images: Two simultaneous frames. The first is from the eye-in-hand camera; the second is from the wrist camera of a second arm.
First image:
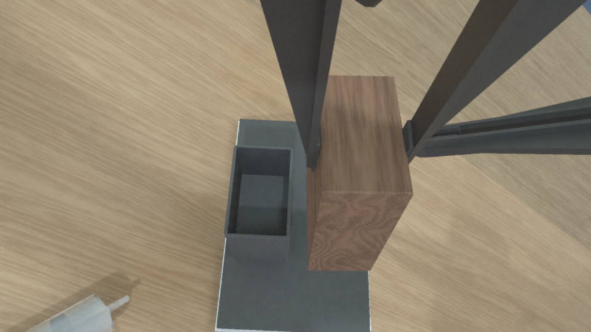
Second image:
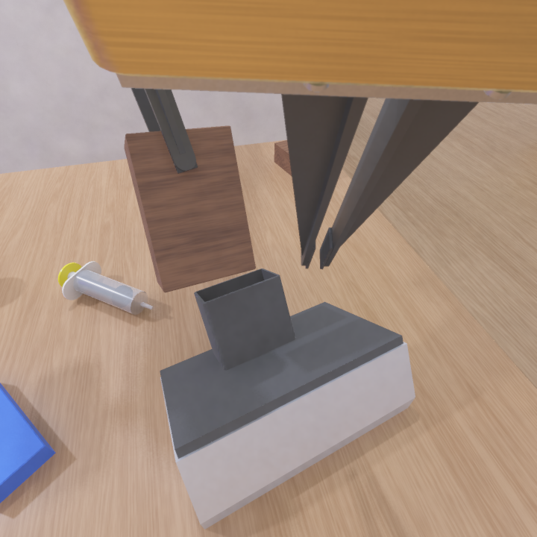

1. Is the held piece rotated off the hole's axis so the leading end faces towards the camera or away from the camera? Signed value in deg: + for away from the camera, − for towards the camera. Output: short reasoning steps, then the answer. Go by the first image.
Leading end at (336, 221)
50 mm back along its center line: (350, 169)
If it were straight, that would be at (350, 179)
The difference has a component of 9.8 px away from the camera
At about 2.2 px/mm, that's 9.8 / 2.2 = 4.5 mm
Its back end leans asin(4.5 / 50) = 5° that way, so its leading end points towards the camera
So: -5
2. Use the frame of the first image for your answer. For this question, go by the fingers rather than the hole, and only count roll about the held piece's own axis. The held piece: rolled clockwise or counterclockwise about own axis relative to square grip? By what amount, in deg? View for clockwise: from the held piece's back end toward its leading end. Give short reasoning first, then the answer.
Across its leading end, its midline runs from (308, 221) to (364, 221)
Square in the fingers, that would run from (308, 220) to (364, 222)
So it's rolled about 1° counterclockwise
So: 1° counterclockwise
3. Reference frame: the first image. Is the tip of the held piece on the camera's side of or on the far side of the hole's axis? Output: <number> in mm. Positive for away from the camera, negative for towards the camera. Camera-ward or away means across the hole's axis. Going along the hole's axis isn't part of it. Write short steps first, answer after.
The first image: leading end at (336, 221), hole at (260, 189)
The second image: leading end at (205, 276), hole at (235, 283)
Let g be the gap along the axis, d the offset away from the first image's camera, and s the offset to the right in the first image
s ≈ 42.4 mm
In the first image it looks -20.0 mm out along the axis: 0.41 g + 0.89 d - 0.19 s = -20.0
In the second image it looks 9.1 mm out along the axis: 0.96 g + 0.05 d - 0.26 s = 9.1
Solving: g = 22.2 mm, d = -23.6 mm
So: -23.6
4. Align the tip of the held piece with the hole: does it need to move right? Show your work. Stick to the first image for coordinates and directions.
Leading end at (336, 221), hole at (260, 189)
Gap along the axis ≈ 22.1 mm
Pushed straight in, it lands at (331, 234)
Its miss has a component of 74.8 px right
Scale that way ≈ 1.76 px/mm
Offset = 74.8 / 1.76 = 42.5 mm
So: no
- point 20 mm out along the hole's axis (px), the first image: (258, 174)
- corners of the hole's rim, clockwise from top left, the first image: (236, 147), (290, 149), (286, 236), (227, 233)
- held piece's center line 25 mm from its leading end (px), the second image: (196, 234)
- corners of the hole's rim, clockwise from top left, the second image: (196, 291), (261, 268), (277, 275), (204, 302)
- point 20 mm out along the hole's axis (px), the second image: (228, 258)
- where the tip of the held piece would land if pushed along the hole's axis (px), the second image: (216, 310)
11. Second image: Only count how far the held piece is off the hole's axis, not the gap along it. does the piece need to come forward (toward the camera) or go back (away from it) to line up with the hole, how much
back, 45.4 mm
